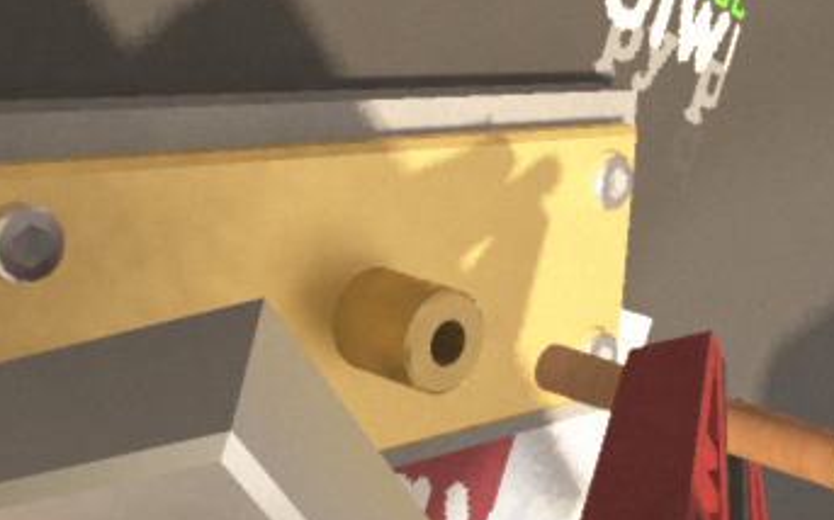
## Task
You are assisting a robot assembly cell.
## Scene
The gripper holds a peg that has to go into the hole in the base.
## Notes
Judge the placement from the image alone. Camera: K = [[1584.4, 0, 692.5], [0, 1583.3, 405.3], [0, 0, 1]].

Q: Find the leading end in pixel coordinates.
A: x=551, y=367
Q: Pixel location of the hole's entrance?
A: x=448, y=343
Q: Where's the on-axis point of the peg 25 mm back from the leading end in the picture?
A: x=796, y=447
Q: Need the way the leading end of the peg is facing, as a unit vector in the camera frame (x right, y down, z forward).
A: [-0.79, -0.25, 0.56]
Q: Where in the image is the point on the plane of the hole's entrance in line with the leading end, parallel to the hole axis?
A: x=439, y=330
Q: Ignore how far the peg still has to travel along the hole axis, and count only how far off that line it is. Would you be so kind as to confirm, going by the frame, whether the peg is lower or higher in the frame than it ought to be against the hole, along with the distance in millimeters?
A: Higher, 0.9 mm
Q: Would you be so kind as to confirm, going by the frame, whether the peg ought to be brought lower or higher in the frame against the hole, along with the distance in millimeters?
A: Lower, 0.9 mm
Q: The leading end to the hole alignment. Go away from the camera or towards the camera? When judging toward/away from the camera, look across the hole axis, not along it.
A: Away
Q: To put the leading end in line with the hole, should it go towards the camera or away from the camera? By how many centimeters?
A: Away, 0.16 cm
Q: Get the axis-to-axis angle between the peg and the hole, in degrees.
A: 0°
